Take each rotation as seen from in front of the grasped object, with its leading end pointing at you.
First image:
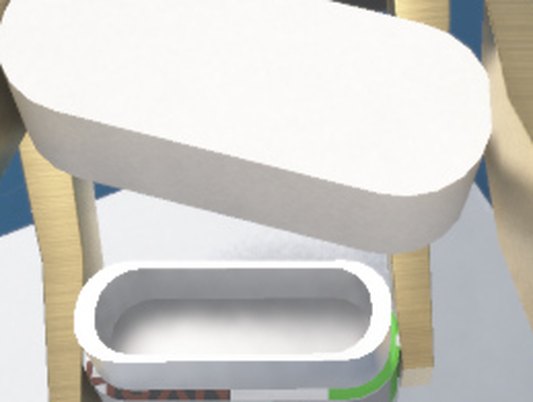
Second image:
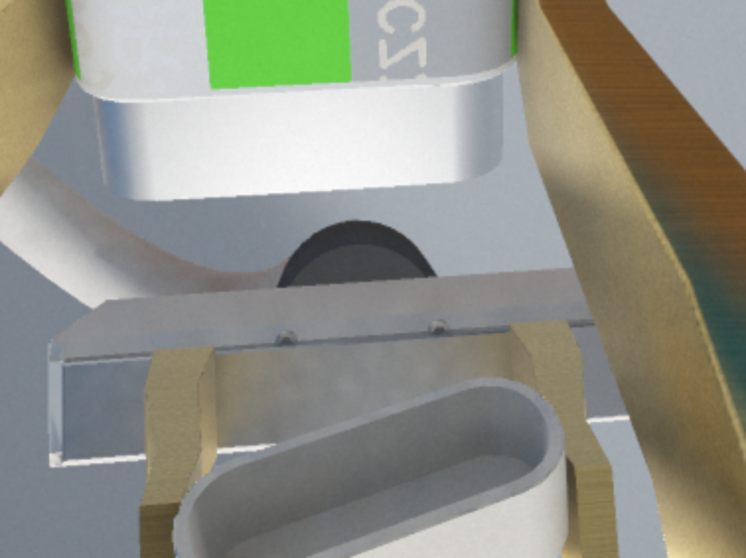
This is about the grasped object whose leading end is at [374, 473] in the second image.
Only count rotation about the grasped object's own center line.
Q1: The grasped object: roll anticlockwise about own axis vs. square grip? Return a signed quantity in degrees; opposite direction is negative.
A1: 14

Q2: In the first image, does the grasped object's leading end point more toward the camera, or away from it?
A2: Away

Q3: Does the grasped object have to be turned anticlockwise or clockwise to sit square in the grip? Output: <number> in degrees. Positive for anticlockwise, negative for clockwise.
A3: -14
